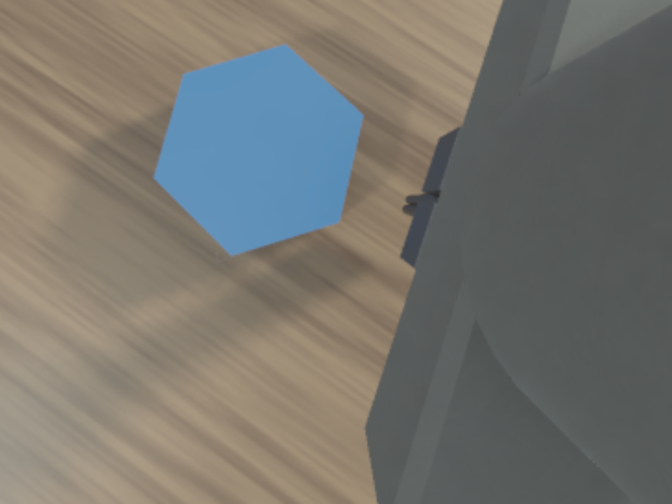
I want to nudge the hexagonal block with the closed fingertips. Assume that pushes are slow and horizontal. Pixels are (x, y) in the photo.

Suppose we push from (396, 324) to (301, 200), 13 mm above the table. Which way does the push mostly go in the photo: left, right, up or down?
up

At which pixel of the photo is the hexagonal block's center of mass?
(264, 150)

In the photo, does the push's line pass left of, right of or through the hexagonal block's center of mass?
Through it

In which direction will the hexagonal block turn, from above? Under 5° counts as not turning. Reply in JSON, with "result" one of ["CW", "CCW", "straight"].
{"result": "straight"}
